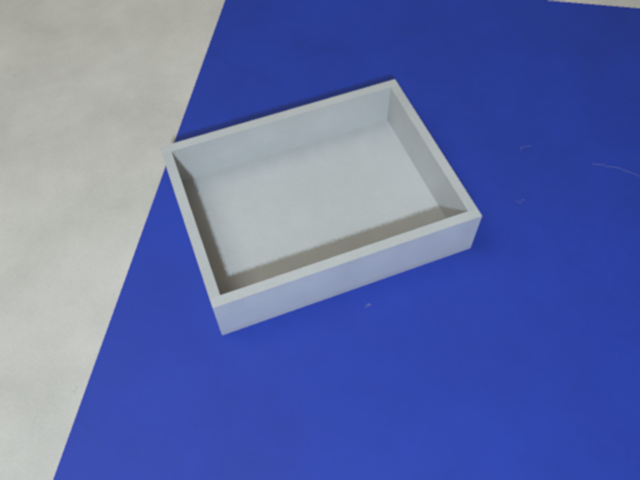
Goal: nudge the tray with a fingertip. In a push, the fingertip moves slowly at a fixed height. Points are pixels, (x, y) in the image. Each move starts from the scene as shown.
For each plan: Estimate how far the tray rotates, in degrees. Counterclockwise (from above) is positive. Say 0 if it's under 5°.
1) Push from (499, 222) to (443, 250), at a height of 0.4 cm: -16
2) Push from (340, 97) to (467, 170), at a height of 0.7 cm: -38
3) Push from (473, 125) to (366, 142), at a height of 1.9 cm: 14
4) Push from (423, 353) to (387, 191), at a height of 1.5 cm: 31
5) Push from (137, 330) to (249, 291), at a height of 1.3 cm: 14
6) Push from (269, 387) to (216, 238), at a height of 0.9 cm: -33
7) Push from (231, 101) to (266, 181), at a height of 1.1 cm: 19
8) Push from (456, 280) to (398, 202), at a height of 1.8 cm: 21
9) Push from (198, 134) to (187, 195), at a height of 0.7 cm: 22
